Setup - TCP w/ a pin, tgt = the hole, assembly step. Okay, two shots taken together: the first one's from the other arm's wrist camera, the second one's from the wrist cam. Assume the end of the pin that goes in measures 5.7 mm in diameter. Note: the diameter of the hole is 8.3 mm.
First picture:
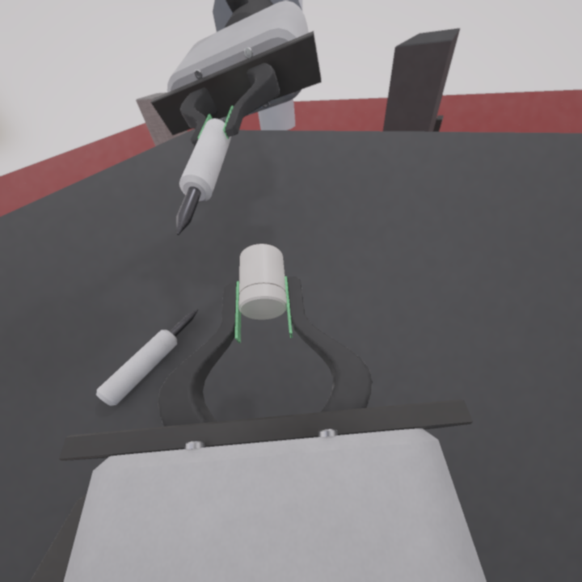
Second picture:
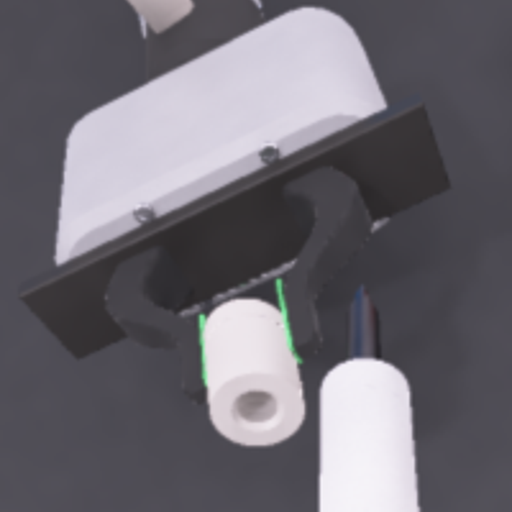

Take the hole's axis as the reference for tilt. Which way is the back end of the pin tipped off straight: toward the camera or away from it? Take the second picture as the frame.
The back end is tipped away from the camera.
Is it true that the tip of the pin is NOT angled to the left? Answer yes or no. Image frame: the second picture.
yes
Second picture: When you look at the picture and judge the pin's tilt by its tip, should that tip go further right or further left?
The tip should go further left.
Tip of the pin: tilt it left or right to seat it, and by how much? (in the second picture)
Left by 8°
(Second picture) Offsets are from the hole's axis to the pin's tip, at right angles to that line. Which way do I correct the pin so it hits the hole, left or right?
left
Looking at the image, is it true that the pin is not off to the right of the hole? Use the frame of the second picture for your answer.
No
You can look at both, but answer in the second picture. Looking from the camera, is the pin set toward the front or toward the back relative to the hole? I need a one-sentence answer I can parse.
It is set toward the front.
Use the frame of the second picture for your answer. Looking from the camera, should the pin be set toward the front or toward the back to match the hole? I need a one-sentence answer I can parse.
It should be set toward the back.
